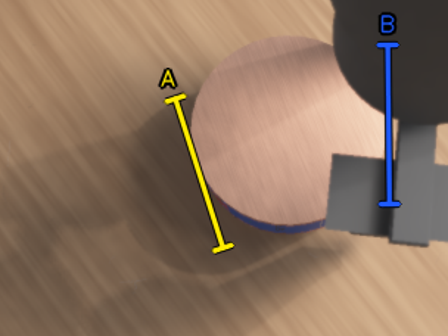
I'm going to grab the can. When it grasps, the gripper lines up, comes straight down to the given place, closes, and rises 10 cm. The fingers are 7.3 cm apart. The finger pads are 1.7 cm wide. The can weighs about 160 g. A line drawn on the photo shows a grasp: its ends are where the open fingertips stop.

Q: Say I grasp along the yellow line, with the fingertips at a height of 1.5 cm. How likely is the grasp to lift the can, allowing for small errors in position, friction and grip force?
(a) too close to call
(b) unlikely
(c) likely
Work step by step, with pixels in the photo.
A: Open fingertips: (175, 98) and (223, 247)
Way in: clear.
The fingers overlap it by 2.0 cm from their tips.
They meet a corner or a slope.
That's too steep for friction to hold.
Answer: b
